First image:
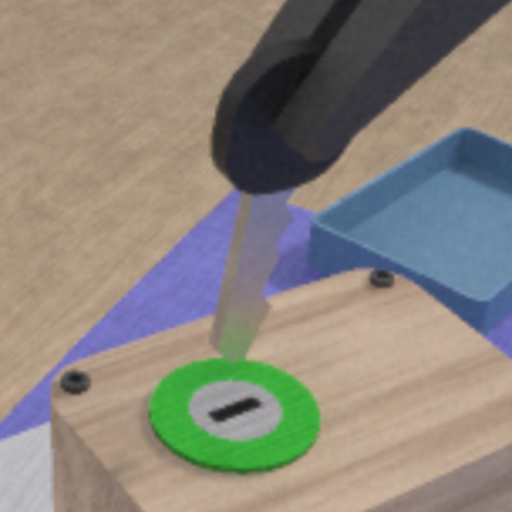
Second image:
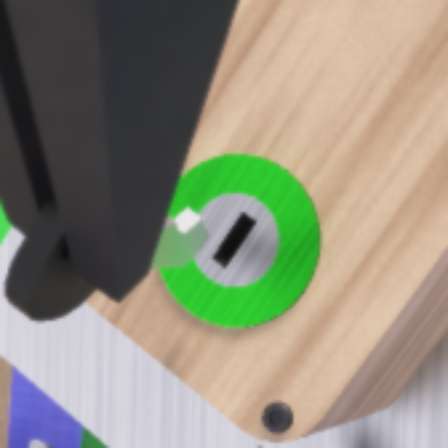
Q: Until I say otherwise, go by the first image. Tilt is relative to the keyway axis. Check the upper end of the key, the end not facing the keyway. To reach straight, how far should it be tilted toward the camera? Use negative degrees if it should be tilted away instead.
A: -4°
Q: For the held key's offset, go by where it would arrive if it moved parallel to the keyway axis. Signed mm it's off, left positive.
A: 1 mm
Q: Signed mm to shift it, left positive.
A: -1 mm
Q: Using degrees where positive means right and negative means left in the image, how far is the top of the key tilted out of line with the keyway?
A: 5°
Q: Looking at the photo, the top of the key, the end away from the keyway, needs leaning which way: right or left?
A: left
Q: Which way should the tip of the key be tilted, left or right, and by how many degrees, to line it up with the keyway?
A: Right, 5 degrees
